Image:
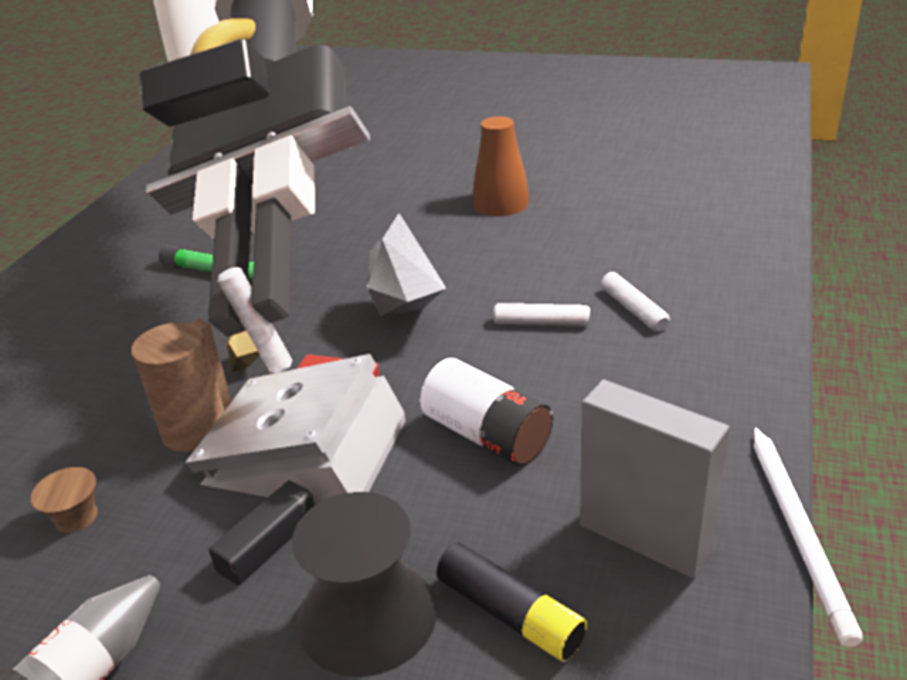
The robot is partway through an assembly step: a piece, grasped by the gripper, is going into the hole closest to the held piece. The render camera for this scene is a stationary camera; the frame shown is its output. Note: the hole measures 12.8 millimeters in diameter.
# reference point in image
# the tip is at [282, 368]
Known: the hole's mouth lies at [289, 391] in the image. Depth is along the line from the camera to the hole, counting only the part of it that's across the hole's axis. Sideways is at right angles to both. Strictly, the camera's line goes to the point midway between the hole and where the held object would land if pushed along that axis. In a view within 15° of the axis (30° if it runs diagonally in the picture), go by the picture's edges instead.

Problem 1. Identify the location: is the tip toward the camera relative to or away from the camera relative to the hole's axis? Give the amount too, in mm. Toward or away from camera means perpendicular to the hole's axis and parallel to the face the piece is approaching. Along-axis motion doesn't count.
4 mm away
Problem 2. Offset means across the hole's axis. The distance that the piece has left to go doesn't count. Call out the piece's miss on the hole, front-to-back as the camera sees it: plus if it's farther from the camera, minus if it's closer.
+4 mm
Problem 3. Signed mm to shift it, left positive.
3 mm
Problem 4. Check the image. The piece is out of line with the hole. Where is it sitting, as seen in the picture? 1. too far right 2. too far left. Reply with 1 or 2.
1
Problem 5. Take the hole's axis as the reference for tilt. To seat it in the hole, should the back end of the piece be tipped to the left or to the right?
left
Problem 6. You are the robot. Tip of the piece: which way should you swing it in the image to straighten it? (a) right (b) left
a
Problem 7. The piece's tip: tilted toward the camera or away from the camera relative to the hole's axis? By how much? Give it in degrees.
5° toward
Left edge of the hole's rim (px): [278, 398]
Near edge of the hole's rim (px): [292, 395]
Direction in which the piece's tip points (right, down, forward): [0.40, 0.84, 0.36]
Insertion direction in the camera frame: [0.40, 0.80, 0.45]
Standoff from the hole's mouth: 12 mm
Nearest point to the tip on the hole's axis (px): [278, 373]
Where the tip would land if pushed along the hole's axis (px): [293, 385]
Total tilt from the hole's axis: 6°
